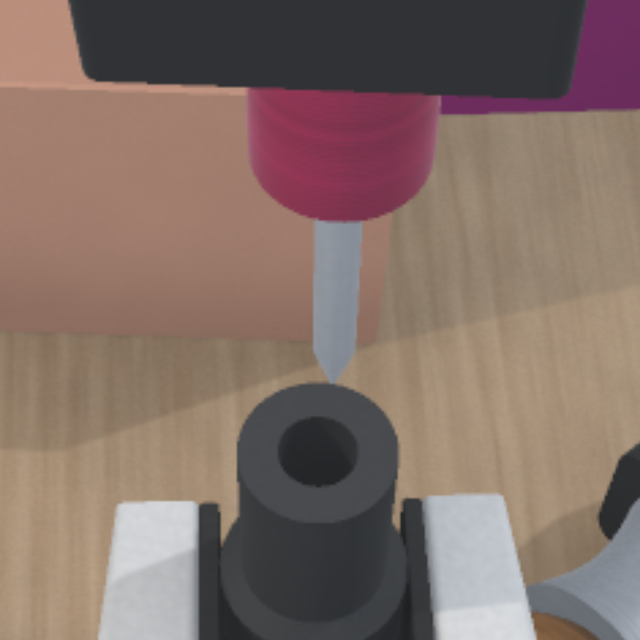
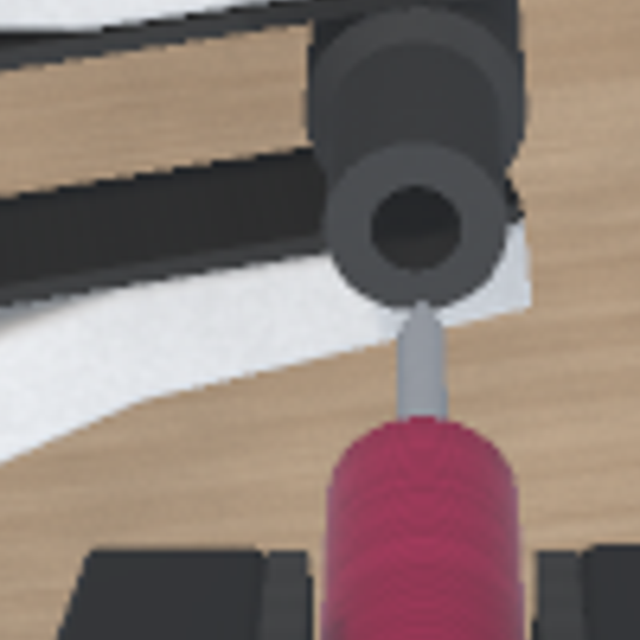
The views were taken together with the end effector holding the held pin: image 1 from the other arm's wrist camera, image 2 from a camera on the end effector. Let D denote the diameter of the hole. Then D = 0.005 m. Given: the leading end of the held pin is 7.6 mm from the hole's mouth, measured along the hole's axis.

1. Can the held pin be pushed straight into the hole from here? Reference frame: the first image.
Yes. It's lined up and straight, so slide it straight in.
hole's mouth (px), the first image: (318, 451)
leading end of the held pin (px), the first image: (332, 381)
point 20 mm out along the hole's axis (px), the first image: (325, 257)
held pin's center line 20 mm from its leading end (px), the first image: (341, 159)
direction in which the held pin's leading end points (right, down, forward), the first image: [0.00, 0.48, 0.88]
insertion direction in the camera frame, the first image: [0.00, 0.48, 0.88]
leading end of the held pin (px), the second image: (421, 303)
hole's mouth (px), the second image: (416, 228)
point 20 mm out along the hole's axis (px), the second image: (416, 404)
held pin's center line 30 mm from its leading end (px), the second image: (423, 603)
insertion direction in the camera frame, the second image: [-0.01, -0.56, 0.83]
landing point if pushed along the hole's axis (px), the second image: (421, 240)
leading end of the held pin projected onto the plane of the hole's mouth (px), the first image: (329, 448)

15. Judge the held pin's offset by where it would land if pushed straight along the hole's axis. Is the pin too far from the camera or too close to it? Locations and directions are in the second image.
Too far from the camera, by 0.7 mm.

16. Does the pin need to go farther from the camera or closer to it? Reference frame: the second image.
Closer to the camera, by 0.7 mm.
